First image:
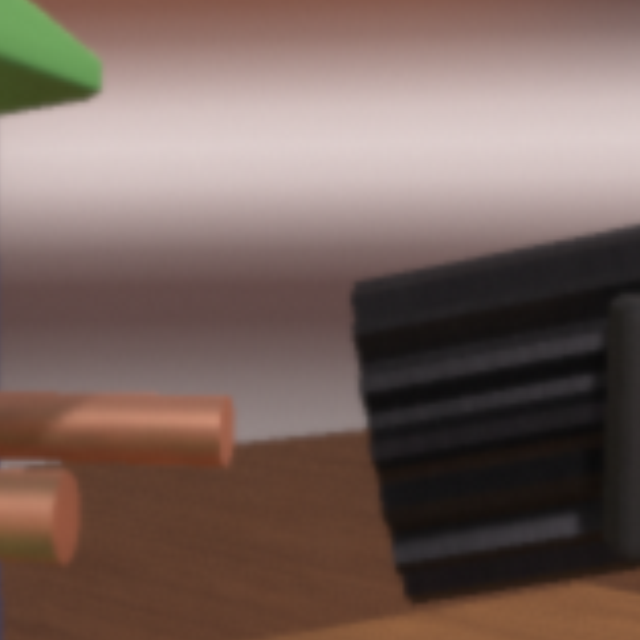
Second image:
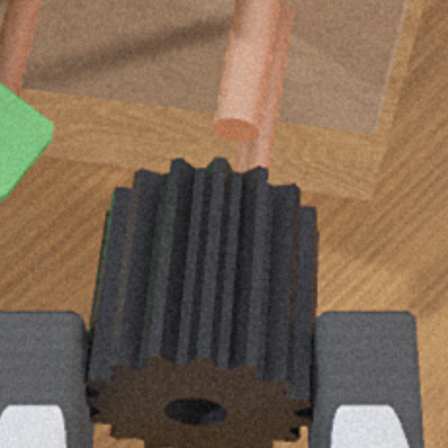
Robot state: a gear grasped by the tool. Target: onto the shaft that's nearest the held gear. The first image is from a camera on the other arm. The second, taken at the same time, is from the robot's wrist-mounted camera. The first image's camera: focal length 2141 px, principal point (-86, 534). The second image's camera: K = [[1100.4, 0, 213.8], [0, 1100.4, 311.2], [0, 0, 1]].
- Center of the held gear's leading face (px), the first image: (383, 443)
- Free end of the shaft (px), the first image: (227, 431)
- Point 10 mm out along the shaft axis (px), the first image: (367, 435)
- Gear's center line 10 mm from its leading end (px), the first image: (530, 417)
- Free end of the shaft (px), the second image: (235, 129)
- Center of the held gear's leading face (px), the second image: (212, 223)
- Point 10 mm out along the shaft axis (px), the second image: (221, 212)
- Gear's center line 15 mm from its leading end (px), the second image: (201, 346)
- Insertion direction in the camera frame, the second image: [0.16, -0.93, 0.32]
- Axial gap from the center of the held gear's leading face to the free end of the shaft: 11.2 mm
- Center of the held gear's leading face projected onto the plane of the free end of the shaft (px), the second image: (228, 131)
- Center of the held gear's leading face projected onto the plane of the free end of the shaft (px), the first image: (224, 439)
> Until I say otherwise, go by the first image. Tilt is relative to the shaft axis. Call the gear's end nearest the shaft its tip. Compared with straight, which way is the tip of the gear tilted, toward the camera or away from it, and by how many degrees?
Toward the camera, 4°
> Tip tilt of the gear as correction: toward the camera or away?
As correction, the tip should be tilted 4° away from the camera.
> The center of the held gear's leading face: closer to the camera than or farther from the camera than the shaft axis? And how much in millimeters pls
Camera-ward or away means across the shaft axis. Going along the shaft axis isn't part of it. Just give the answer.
0.7 mm closer
